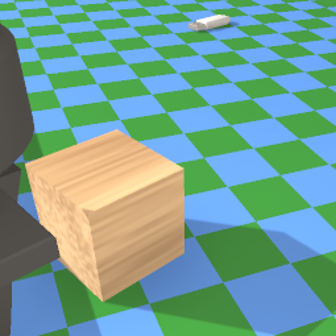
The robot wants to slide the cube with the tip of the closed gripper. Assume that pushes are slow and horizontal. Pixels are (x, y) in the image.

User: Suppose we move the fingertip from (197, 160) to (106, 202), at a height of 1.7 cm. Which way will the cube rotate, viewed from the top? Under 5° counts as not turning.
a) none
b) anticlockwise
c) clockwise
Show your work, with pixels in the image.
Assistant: In the image, it goes mostly left.
The center of mass is at (110, 211). Projected to the push's height, it's at (111, 222).
The push's line passes above the center of mass.
Pushing left, above the center of mass, turns it counterclockwise.
Answer: b
